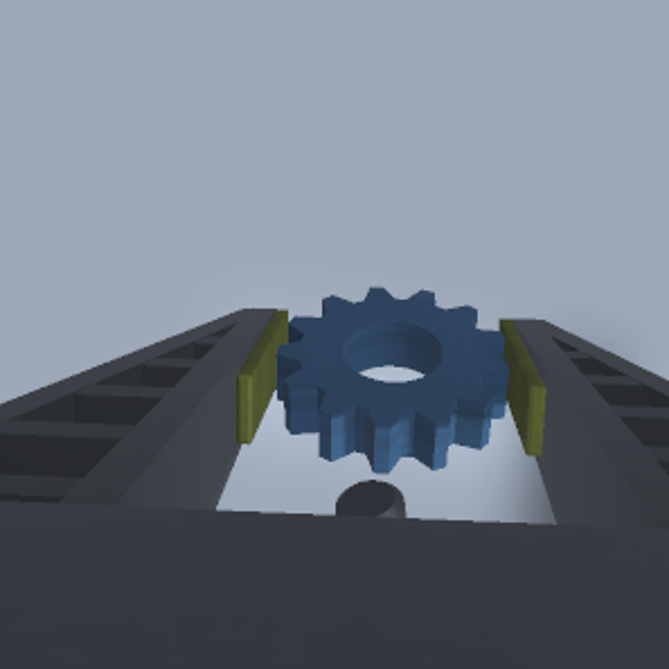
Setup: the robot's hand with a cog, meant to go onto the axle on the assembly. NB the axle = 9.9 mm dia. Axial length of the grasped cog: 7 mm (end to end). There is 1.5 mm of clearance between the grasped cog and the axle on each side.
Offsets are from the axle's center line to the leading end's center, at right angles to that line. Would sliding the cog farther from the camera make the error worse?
Yes
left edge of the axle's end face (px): (342, 502)
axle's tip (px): (368, 498)

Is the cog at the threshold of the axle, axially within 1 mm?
no

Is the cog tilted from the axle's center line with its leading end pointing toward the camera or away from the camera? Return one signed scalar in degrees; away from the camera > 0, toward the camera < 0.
1.3
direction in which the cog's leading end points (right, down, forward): [-0.02, 0.82, 0.57]

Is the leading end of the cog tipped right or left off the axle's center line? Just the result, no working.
left

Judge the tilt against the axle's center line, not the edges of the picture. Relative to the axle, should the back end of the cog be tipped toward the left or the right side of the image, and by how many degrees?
Toward the left side, 7.4 degrees
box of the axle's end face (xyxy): [342, 480, 395, 517]
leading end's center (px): (391, 395)
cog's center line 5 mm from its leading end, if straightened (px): (387, 365)

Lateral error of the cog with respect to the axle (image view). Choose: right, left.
Right

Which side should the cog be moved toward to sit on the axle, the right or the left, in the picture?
left
